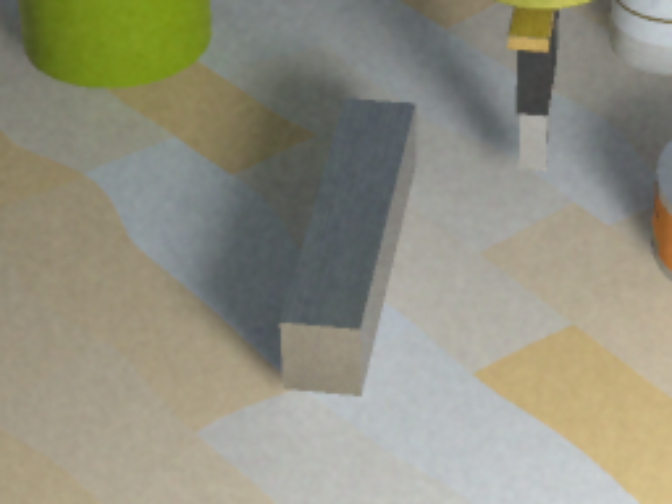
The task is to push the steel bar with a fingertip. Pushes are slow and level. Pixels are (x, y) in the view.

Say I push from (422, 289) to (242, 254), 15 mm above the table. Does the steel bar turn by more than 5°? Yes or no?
Yes
